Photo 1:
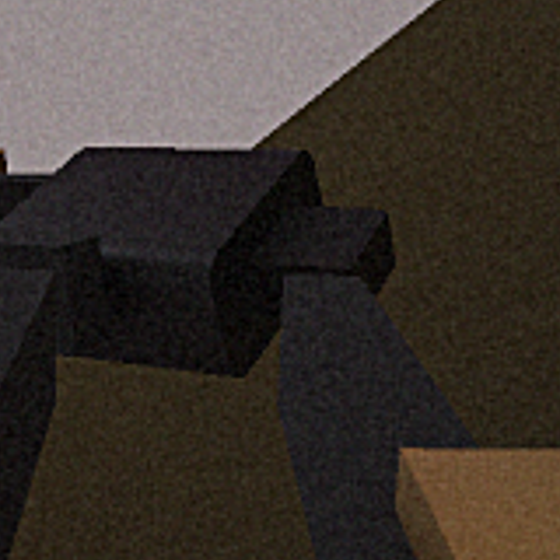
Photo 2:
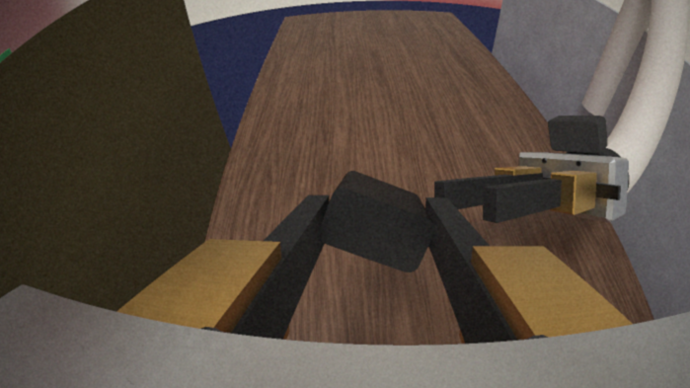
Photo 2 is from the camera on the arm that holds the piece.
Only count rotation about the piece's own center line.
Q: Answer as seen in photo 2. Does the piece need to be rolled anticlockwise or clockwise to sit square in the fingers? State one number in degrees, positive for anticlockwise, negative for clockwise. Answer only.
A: 19.6
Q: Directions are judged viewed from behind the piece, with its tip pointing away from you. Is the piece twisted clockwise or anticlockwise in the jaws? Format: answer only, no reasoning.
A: Clockwise
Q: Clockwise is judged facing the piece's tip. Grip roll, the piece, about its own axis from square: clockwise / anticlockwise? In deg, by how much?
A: Anticlockwise, 19.6 degrees
